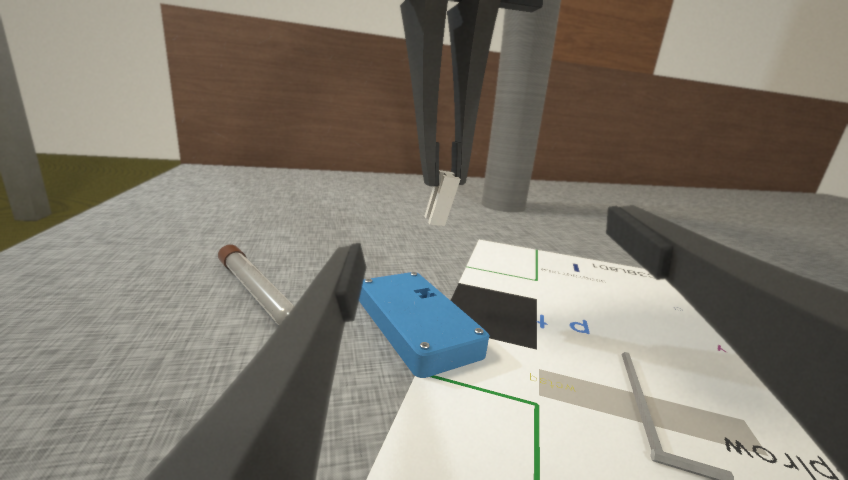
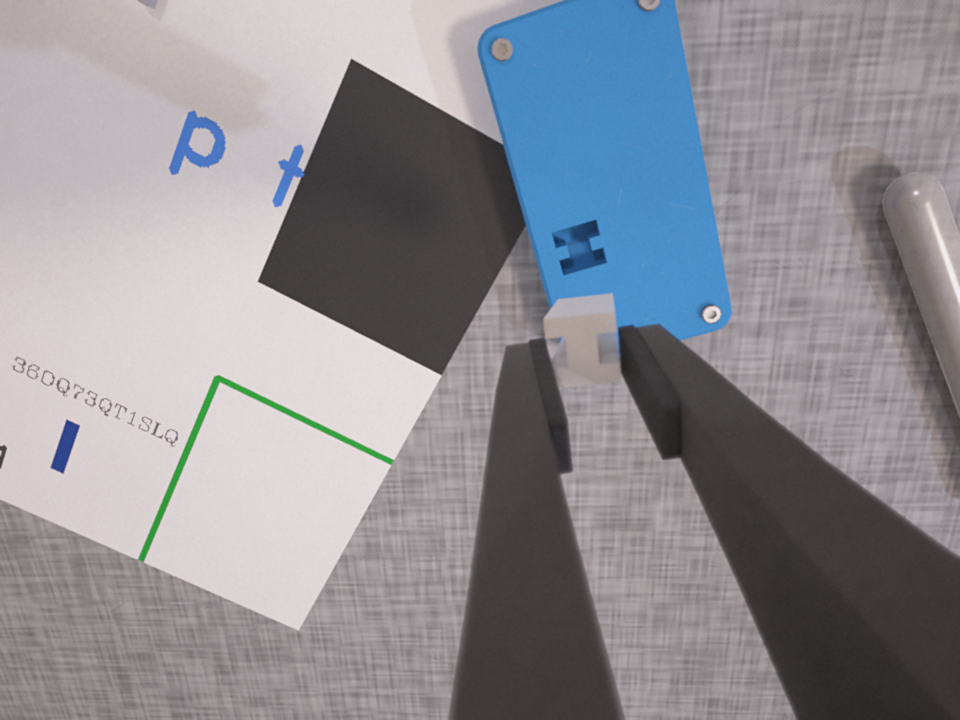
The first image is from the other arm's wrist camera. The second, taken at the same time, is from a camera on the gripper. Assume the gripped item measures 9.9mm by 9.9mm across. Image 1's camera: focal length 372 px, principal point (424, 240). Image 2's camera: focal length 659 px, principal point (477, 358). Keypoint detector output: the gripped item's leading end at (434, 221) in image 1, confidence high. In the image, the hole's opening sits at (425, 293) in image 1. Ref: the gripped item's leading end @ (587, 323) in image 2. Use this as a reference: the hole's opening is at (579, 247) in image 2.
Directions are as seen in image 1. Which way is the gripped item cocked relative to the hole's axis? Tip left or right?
left

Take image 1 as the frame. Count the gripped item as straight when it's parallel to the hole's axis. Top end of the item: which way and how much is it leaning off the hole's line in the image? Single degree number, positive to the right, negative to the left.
11°

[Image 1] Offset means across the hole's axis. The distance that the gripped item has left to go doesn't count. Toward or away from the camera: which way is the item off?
Away from the camera

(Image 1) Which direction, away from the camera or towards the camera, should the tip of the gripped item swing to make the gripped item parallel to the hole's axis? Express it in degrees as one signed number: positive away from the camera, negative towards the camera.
-8

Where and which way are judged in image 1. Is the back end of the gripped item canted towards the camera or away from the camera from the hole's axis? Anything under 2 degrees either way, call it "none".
towards

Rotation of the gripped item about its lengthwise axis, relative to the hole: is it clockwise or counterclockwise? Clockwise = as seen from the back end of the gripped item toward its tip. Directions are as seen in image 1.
clockwise

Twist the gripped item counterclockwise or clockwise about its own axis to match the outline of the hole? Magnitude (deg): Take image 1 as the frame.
9 degrees counterclockwise
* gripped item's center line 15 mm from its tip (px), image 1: (441, 198)
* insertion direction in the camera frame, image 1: [-0.09, 0.94, 0.34]
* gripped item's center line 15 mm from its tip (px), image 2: (585, 335)
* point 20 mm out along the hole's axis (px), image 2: (588, 266)
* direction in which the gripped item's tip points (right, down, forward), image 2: [0.19, -0.18, 0.97]
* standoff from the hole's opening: 45.3 mm
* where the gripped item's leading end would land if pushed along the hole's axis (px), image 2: (568, 267)
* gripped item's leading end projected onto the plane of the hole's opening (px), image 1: (427, 289)
